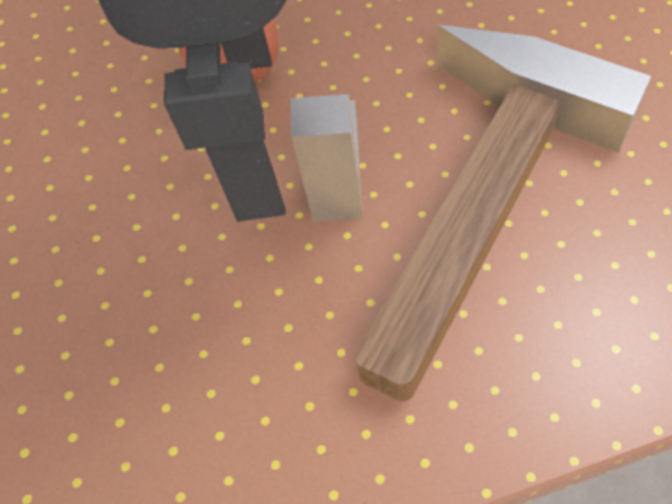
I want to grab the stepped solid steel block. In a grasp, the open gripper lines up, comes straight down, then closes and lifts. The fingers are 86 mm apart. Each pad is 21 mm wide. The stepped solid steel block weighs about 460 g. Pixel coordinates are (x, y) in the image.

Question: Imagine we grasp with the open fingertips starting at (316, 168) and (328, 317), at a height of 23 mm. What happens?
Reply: A finger hits the stepped solid steel block on the way in.
